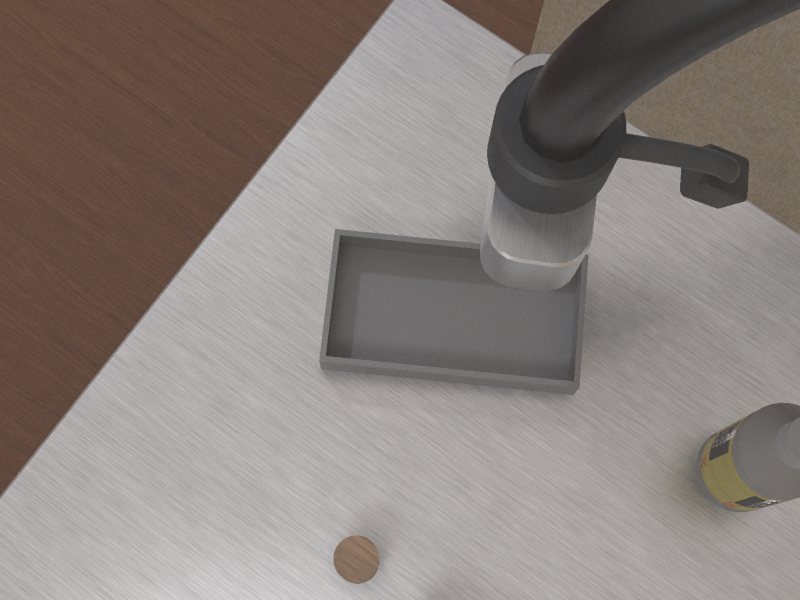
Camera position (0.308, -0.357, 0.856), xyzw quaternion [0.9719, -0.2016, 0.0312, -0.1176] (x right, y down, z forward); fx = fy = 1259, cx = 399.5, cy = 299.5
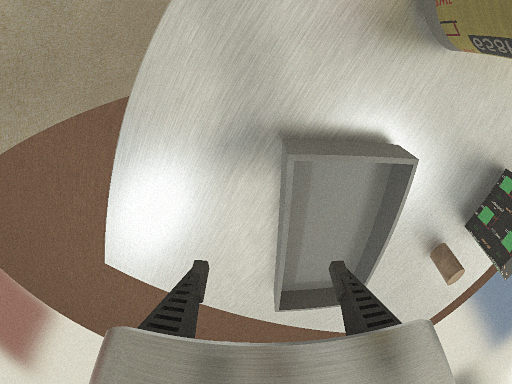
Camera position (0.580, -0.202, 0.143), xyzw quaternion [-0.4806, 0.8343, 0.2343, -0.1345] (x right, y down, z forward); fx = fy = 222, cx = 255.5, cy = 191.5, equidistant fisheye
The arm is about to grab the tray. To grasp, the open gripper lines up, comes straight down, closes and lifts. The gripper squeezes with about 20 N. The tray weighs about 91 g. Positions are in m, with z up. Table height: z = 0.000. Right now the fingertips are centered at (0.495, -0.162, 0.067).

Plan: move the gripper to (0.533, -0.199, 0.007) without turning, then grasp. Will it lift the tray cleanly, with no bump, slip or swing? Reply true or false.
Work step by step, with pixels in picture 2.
Open fingertips: (236, 135) and (335, 140)
Their height above the table: 0.007 m
Way in: a finger hits the tray at (357, 155).
Answer: false

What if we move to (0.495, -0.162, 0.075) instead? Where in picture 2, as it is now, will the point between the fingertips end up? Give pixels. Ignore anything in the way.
(271, 277)

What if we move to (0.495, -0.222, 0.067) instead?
(376, 221)

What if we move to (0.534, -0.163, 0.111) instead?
(220, 307)

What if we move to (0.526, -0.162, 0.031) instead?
(242, 188)

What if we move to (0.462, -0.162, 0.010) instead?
(286, 234)

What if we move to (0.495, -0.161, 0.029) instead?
(265, 223)
